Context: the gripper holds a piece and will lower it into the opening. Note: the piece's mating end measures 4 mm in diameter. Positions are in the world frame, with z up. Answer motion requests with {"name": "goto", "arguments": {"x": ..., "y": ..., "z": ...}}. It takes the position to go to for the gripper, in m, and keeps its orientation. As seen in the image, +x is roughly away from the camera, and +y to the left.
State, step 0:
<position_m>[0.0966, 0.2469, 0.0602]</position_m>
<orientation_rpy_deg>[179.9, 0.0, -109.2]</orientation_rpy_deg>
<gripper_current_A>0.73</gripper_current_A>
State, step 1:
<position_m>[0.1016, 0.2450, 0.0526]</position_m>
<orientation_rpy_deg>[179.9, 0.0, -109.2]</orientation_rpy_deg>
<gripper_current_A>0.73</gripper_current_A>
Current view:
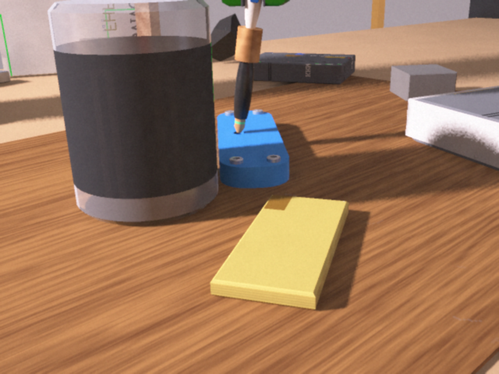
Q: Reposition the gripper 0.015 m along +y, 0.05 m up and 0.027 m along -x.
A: {"name": "goto", "arguments": {"x": 0.0746, "y": 0.2600, "z": 0.1026}}

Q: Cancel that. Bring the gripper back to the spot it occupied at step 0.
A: {"name": "goto", "arguments": {"x": 0.0966, "y": 0.2469, "z": 0.0602}}
